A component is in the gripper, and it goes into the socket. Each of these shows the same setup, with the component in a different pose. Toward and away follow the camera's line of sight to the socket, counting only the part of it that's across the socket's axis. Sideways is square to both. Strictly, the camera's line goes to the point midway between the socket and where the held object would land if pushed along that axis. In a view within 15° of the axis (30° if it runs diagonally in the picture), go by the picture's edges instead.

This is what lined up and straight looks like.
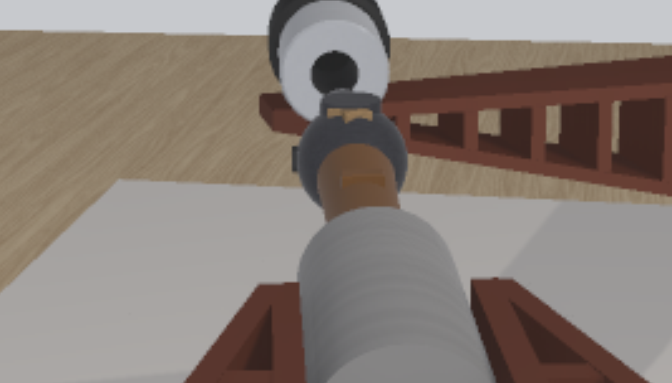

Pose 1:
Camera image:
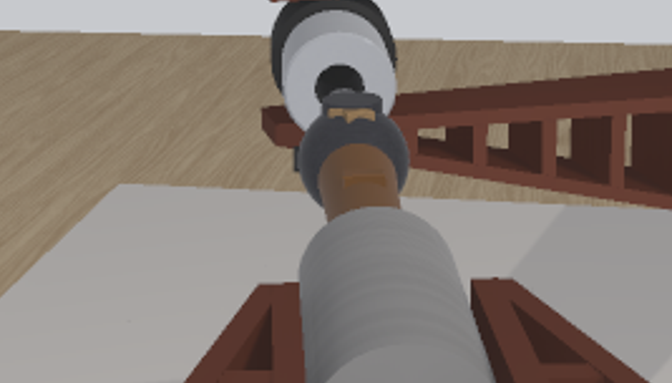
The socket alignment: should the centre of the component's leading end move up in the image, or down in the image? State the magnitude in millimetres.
Down, 0.2 mm

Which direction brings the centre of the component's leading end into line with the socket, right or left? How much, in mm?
Right, 0.1 mm

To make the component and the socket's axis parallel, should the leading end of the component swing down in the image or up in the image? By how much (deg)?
0.0°
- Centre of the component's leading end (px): (343, 110)
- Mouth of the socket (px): (339, 88)
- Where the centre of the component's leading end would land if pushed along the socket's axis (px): (339, 87)

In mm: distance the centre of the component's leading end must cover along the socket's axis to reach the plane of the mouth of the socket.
Can't tell exactly from nearly end-on: roughly 1 to 23 mm. A side view would help.

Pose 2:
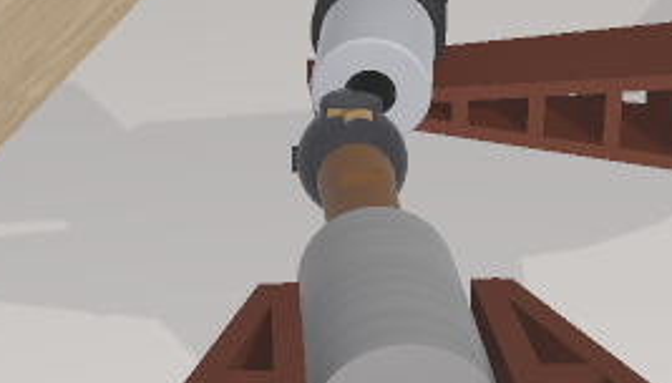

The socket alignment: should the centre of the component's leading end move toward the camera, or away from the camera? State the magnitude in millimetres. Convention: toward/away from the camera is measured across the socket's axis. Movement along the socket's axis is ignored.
Toward, 2.5 mm

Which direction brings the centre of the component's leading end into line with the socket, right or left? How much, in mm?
Right, 3.3 mm

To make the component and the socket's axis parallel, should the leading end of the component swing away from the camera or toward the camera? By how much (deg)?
Toward, 15.7°
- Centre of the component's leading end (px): (341, 110)
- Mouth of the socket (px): (370, 93)
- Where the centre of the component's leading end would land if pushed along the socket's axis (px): (342, 106)
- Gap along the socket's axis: 1.0 mm

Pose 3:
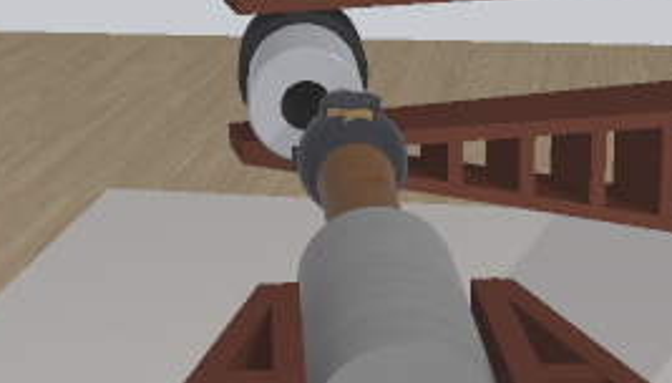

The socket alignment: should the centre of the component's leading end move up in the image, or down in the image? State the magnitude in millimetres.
Down, 0.4 mm

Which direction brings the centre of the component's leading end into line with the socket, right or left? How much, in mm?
Left, 4.4 mm

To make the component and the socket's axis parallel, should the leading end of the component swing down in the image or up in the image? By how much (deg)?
0.0°
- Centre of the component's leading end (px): (341, 110)
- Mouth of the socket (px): (306, 105)
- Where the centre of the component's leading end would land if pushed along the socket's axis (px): (340, 103)

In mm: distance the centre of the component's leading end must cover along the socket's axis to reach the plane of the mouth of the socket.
Can't tell exactly from nearly end-on: roughly 0 to 14 mm. A side view would help.

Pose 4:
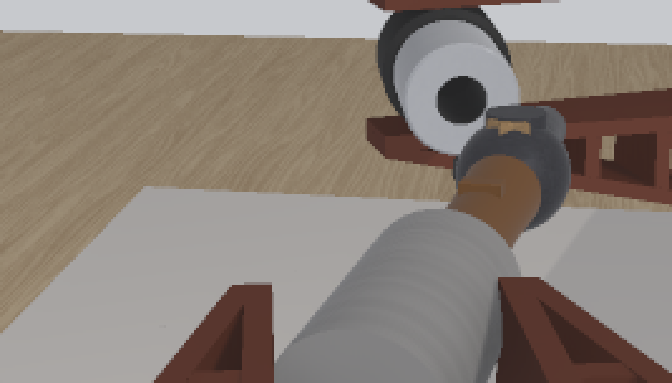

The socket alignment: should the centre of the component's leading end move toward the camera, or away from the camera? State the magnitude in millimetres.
Toward, 5.1 mm

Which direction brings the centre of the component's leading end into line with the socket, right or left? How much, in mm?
Left, 7.1 mm

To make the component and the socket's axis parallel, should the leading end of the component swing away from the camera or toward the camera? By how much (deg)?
Toward, 10.8°
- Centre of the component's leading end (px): (542, 128)
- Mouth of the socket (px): (461, 100)
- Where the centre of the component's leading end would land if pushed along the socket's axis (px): (527, 105)
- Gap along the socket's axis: 11.4 mm

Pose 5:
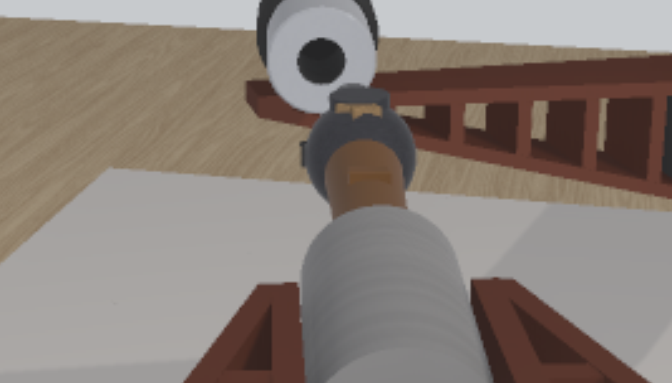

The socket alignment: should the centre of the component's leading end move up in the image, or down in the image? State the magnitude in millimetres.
Up, 1.0 mm

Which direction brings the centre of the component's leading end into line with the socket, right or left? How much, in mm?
Left, 3.3 mm

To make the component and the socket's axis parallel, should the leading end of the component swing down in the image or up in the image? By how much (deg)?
Down, 0.5°
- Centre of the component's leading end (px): (352, 104)
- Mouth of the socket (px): (321, 61)
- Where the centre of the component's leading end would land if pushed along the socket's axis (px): (344, 68)

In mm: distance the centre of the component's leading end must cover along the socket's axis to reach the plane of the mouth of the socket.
Can't tell exactly from nearly end-on: roughly 8 to 31 mm. A side view would help.

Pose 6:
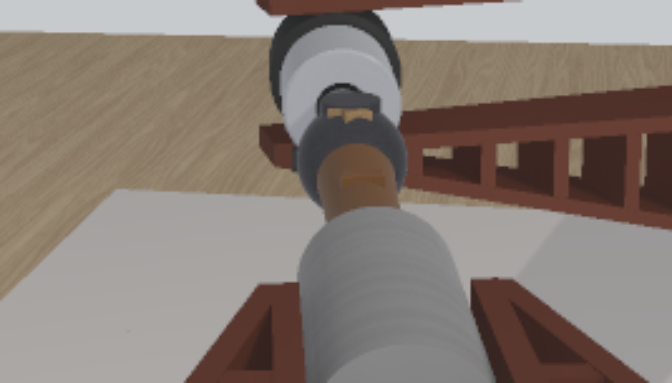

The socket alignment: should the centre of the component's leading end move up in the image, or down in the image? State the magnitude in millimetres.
Down, 0.1 mm

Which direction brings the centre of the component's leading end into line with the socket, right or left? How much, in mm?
Right, 0.1 mm

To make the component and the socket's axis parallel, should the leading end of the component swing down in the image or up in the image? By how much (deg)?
0.0°
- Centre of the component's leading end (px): (341, 110)
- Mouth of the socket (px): (341, 108)
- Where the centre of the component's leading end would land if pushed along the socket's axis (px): (341, 107)

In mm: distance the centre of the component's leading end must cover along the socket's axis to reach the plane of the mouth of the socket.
Can't tell exactly from nearly end-on: roughly 0 to 12 mm. A side view would help.
